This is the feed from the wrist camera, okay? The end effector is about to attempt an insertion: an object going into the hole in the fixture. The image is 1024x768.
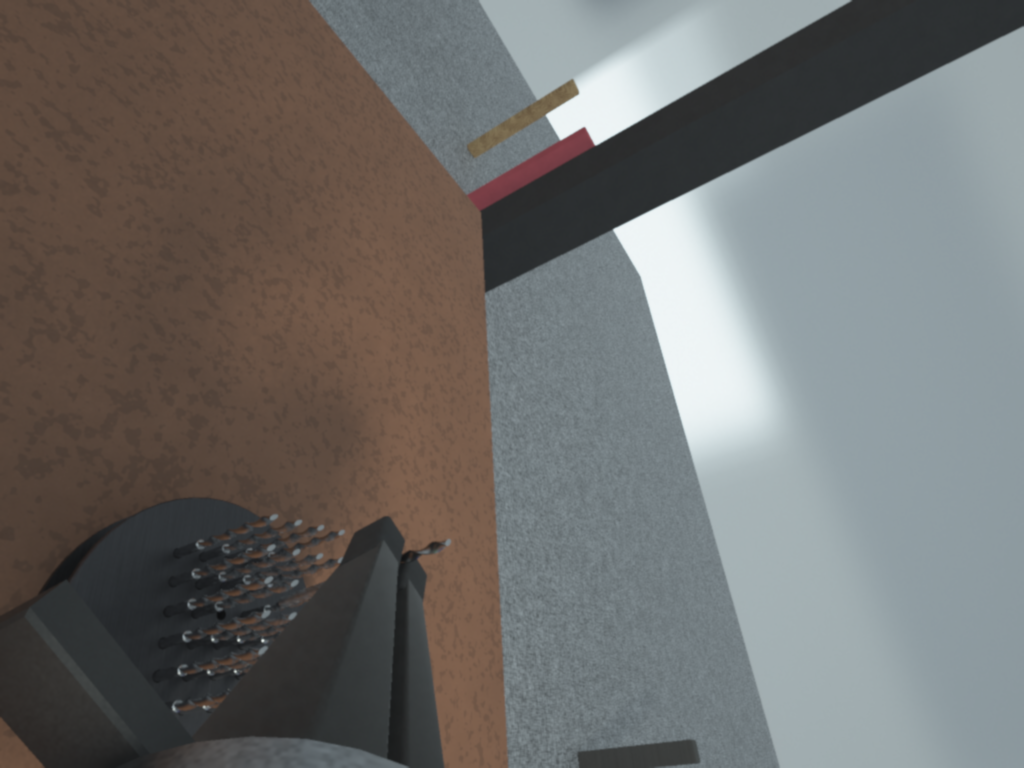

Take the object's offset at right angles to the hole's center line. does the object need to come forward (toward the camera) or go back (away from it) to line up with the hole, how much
back, 7.7 mm

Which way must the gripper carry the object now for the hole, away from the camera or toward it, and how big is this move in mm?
Away from the camera, 7.7 mm.

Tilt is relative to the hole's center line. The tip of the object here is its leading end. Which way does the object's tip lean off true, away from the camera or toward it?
Toward

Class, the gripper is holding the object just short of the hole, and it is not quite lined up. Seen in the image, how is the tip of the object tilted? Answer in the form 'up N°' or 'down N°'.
down 3°

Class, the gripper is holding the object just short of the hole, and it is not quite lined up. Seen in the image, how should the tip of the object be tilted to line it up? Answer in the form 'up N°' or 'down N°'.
up 3°

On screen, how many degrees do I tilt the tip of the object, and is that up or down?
3°, up

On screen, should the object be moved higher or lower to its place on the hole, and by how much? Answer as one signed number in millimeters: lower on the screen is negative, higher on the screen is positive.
+1.6 mm
